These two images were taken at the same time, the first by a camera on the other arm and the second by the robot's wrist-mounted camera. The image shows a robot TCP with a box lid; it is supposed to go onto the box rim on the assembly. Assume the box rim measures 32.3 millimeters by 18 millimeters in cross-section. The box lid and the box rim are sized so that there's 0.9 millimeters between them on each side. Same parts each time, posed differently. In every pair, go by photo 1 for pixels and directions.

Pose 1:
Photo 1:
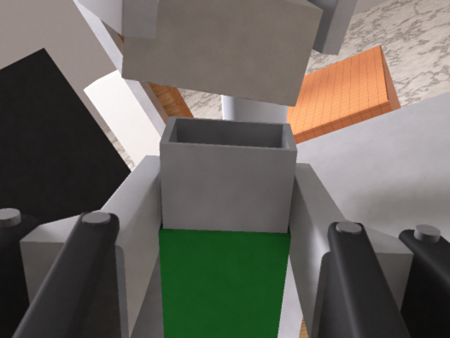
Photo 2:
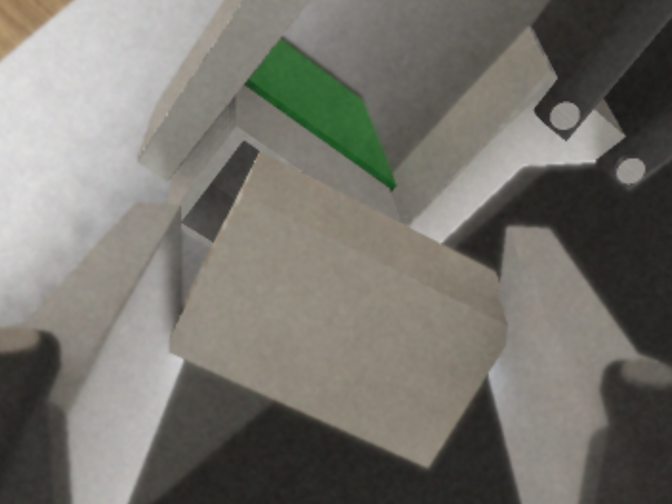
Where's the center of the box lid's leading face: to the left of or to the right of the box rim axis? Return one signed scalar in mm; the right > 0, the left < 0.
-5.7
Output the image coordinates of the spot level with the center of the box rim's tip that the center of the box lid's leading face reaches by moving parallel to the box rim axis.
(206, 136)

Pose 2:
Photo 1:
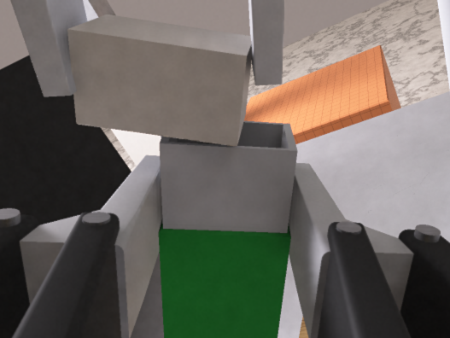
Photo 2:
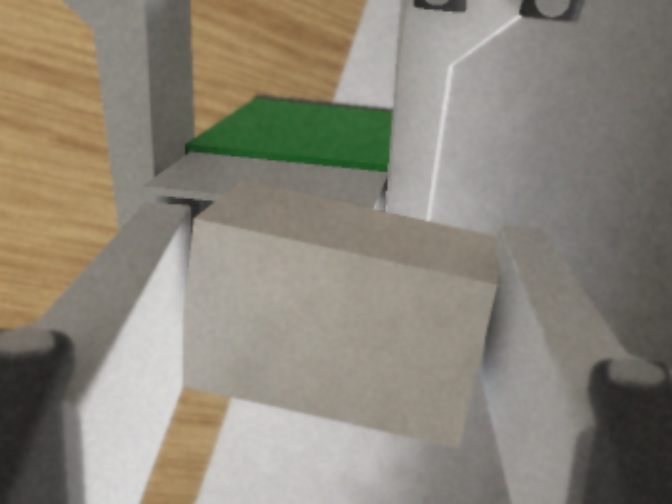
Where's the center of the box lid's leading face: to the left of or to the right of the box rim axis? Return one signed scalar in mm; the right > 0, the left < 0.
-15.1
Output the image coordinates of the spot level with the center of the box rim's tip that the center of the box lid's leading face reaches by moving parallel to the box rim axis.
(169, 127)

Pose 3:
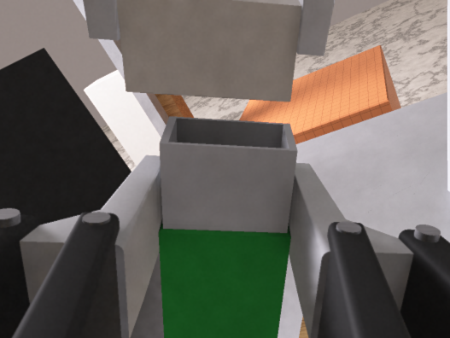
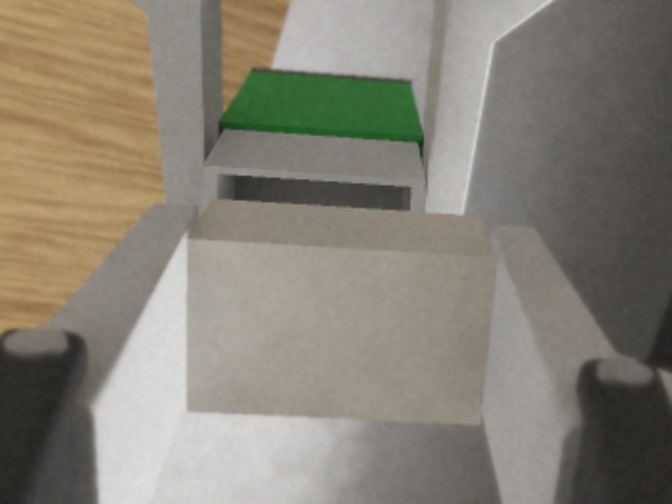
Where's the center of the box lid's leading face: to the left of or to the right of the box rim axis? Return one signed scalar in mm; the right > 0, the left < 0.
-4.8
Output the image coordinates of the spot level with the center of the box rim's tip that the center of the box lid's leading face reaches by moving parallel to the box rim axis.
(211, 126)

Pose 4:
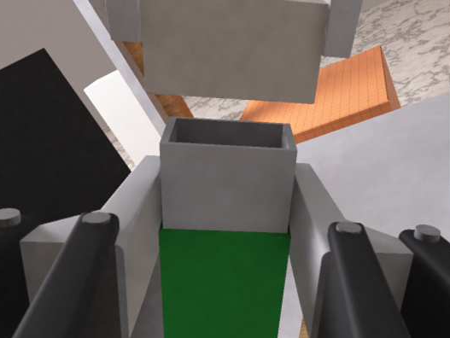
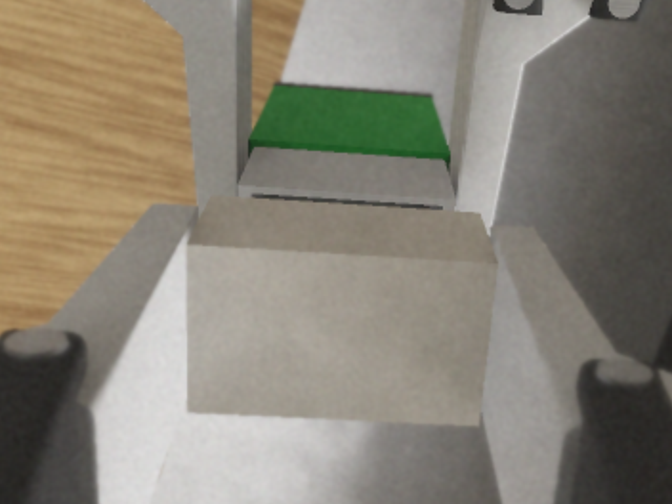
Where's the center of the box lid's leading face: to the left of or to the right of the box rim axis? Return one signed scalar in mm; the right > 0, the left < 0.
0.0
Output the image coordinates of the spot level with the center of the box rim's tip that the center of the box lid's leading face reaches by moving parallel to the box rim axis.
(230, 132)

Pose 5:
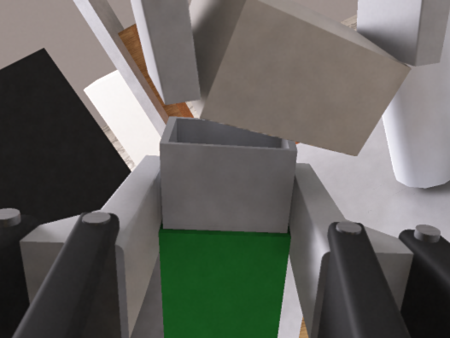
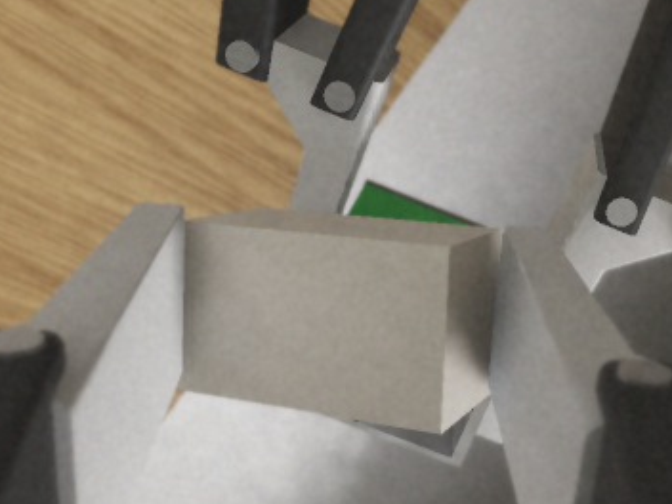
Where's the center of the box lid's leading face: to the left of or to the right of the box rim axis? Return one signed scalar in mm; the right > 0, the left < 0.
+7.7
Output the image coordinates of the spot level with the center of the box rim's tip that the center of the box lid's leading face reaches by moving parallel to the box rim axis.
(261, 164)

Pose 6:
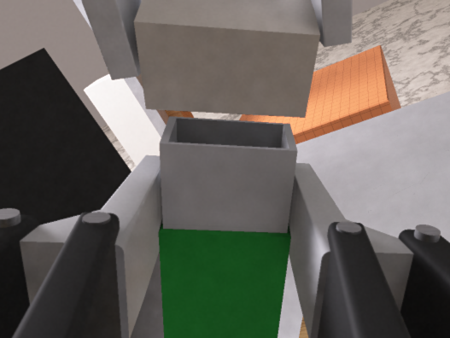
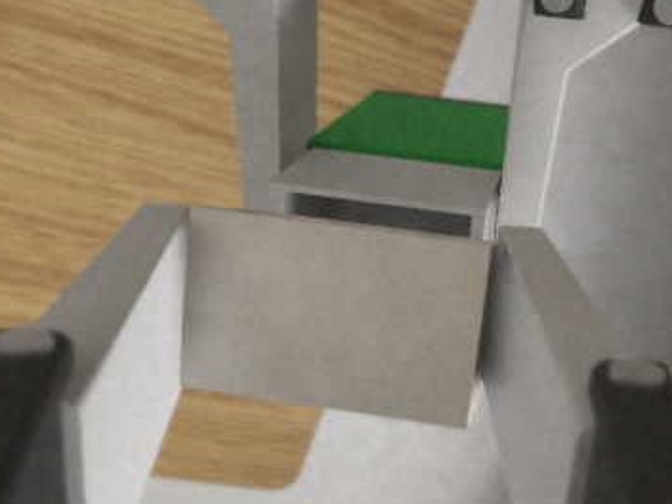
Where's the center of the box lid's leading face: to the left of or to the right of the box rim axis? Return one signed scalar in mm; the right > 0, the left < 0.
-0.9
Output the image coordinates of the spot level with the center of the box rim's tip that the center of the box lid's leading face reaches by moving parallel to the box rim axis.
(226, 126)
